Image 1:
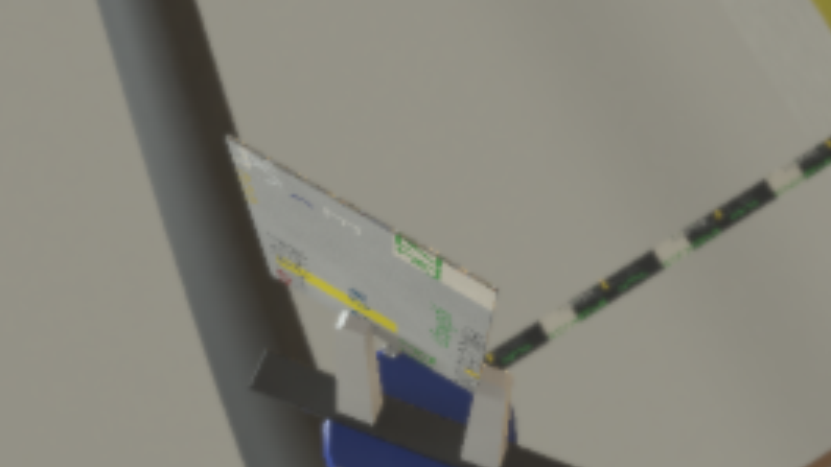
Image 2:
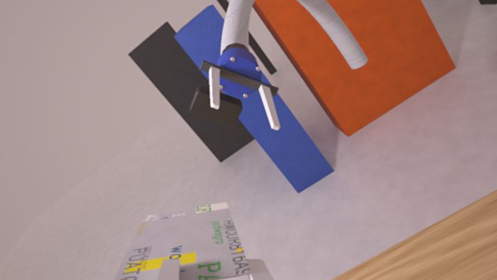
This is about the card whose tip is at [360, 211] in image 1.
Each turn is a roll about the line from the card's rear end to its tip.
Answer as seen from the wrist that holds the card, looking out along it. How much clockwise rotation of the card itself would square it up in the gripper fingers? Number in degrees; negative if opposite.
9.5
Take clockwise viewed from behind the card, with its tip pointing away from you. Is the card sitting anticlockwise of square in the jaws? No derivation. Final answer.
yes
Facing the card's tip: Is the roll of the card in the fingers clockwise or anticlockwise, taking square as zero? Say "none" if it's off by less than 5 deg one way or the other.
clockwise
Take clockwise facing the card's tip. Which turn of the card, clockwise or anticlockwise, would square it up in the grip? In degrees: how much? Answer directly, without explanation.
anticlockwise, 9.5 deg
